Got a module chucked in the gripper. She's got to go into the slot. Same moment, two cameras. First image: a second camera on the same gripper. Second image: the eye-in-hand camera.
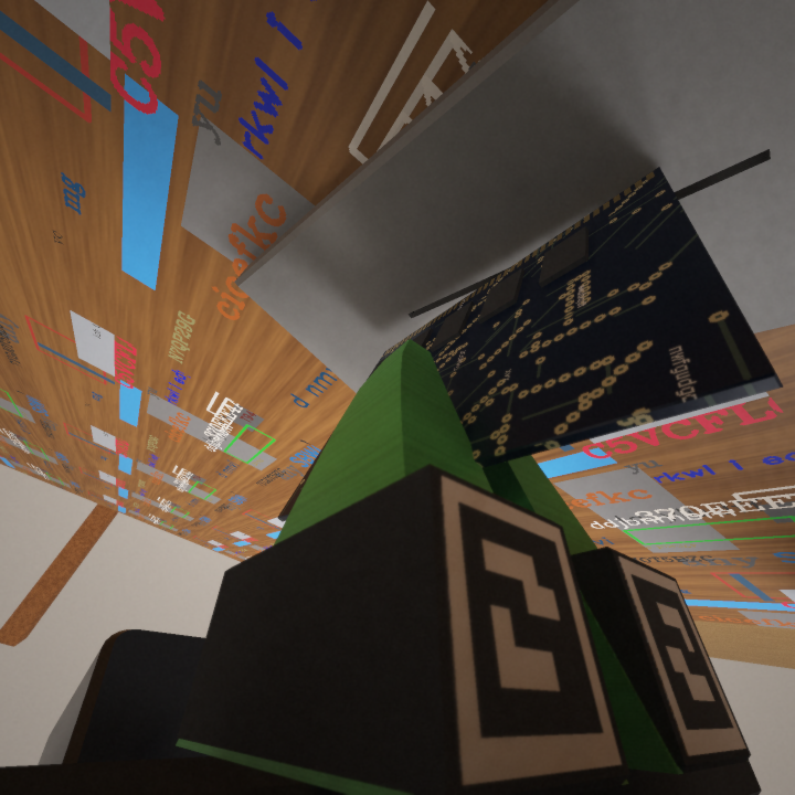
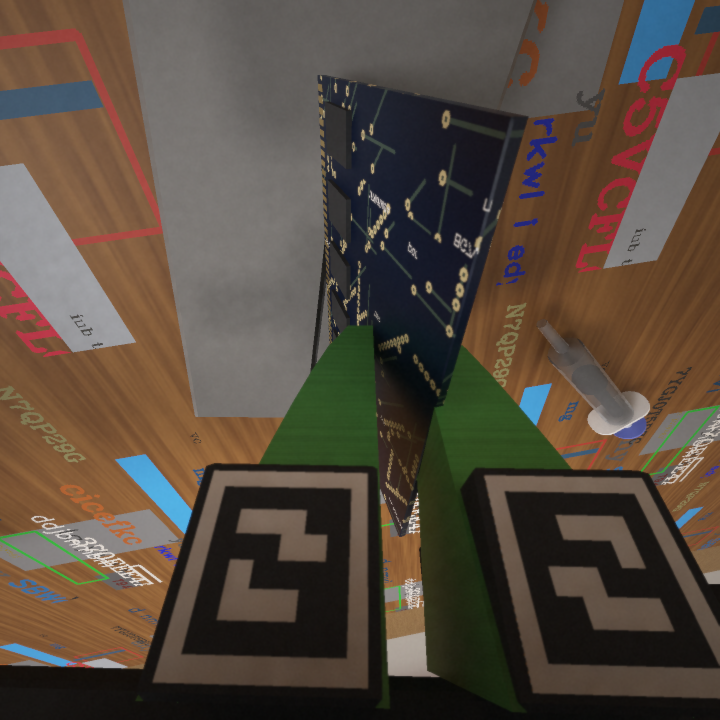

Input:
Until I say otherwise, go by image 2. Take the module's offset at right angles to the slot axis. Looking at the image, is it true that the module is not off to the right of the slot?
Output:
No
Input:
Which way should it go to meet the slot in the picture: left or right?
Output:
Left
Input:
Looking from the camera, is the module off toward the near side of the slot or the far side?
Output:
Near side
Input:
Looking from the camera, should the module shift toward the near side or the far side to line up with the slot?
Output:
Far side
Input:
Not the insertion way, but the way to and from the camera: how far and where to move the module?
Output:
13.3 mm farther from the camera
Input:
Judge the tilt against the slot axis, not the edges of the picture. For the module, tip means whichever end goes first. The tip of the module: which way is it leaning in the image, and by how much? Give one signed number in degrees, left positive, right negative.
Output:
9°
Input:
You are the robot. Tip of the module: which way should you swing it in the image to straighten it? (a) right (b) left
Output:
a
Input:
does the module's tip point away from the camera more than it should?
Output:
no
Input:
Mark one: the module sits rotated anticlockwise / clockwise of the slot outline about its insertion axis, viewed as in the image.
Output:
anticlockwise
